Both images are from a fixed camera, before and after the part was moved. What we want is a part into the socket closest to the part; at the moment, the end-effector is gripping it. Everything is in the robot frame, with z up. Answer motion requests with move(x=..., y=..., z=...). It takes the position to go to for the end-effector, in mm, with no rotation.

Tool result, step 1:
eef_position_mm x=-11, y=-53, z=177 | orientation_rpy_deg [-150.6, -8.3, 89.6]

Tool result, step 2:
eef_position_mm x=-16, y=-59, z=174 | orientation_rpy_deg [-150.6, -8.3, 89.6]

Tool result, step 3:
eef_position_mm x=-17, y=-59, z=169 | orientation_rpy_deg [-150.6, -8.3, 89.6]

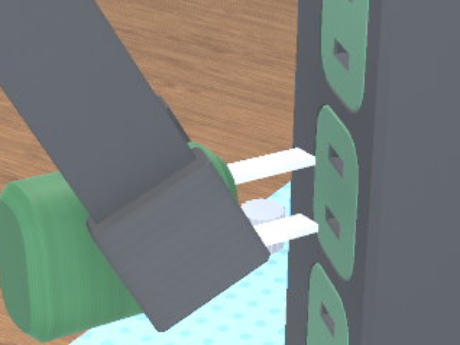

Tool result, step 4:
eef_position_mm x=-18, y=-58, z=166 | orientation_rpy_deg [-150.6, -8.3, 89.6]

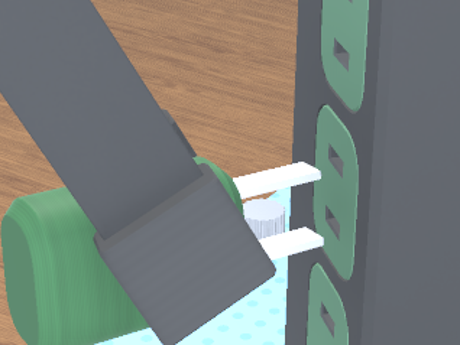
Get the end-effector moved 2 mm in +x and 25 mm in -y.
move(x=-16, y=-83, z=166)
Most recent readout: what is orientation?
[-150.6, -8.3, 89.6]
